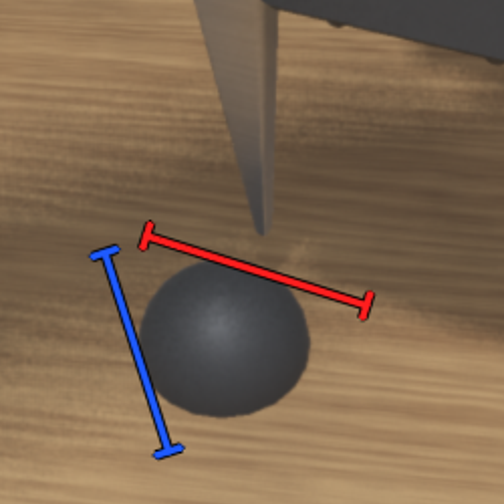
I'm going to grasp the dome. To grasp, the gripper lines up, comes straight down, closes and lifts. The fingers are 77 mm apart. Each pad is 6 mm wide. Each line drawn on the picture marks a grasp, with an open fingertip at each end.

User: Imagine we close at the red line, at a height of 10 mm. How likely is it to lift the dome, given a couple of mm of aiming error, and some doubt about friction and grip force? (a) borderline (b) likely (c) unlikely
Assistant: c
